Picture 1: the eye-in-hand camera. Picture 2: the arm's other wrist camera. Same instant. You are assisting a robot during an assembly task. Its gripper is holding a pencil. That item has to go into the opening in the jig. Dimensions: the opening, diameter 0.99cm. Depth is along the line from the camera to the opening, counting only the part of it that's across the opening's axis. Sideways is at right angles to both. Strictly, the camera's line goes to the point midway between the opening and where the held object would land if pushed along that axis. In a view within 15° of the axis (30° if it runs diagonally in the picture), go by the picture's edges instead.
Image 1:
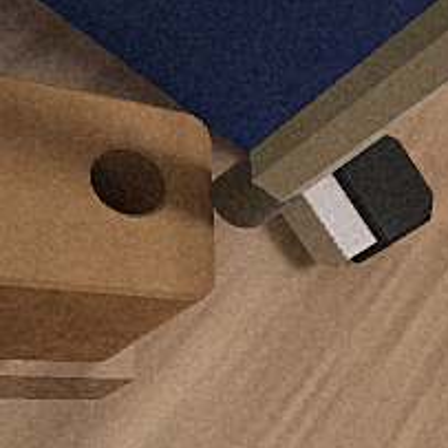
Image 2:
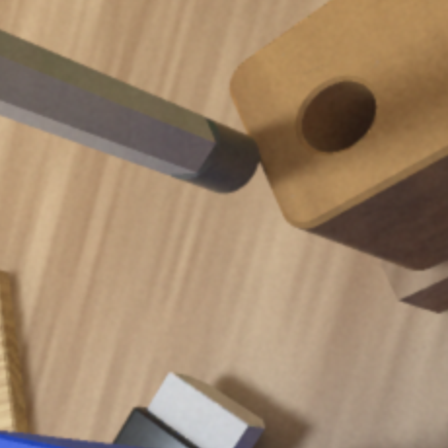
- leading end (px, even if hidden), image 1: [238, 202]
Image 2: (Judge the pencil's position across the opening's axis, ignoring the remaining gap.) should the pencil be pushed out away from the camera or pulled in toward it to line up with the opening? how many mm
pulled in toward the camera, 9 mm
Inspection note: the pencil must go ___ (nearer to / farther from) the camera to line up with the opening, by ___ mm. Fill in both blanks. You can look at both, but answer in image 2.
Nearer to, 9 mm
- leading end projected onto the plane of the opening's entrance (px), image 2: [237, 166]
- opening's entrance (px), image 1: [130, 180]
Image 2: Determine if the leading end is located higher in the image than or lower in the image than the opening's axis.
lower
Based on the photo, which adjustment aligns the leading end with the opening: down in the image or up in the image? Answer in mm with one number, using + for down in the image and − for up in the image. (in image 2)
-11
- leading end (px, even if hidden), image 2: [232, 164]
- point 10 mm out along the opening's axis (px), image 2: [298, 96]
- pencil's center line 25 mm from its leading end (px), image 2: [130, 124]
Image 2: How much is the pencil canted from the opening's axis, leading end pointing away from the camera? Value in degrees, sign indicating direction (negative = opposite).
1
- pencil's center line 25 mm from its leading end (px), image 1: [326, 135]
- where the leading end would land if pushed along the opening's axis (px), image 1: [233, 205]
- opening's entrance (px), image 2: [335, 115]
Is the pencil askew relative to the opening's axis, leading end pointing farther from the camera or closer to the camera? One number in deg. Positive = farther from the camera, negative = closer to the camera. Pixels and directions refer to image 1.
-1
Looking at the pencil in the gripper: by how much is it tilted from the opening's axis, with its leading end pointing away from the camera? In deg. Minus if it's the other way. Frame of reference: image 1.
-1
